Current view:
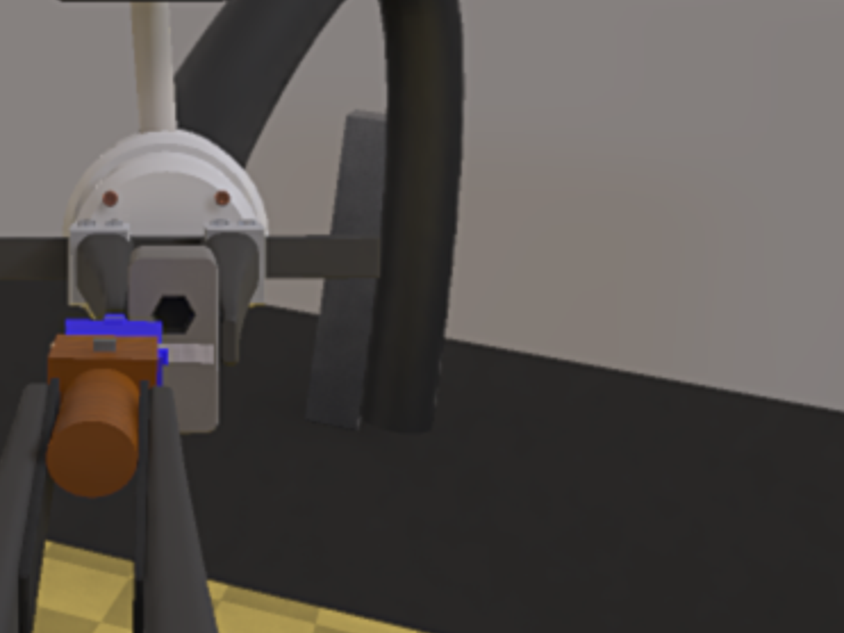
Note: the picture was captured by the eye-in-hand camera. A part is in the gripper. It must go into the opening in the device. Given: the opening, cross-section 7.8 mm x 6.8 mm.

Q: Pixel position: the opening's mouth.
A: (173, 314)
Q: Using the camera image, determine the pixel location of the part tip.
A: (114, 329)
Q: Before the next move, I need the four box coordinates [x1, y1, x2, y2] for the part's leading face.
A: [97, 314, 131, 345]
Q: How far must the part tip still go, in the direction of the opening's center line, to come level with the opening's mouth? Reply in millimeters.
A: Can't tell exactly when looking along the axis: about 0 to 6 mm. A side view would help.
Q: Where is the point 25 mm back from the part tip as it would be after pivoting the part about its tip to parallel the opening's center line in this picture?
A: (109, 357)
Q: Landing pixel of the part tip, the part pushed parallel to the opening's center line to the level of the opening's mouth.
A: (114, 329)
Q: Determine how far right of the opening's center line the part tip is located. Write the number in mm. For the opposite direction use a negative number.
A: -11.1
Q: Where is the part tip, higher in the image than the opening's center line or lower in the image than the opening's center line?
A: lower
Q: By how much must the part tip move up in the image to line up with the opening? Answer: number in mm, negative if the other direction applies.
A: 2.7
